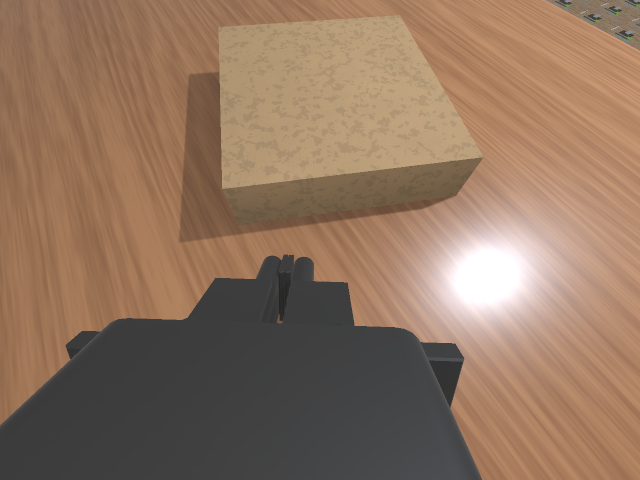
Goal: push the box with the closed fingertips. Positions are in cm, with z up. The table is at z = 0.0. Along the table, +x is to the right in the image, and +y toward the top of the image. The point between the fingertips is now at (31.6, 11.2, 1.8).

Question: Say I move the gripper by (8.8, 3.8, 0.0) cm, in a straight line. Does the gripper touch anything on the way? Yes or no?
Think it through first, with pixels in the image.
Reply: Path of the gripper's tip: (288, 277) to (480, 202)
Height above the table: 1.8 cm to 1.8 cm
Nothing is in the way.
Answer: No
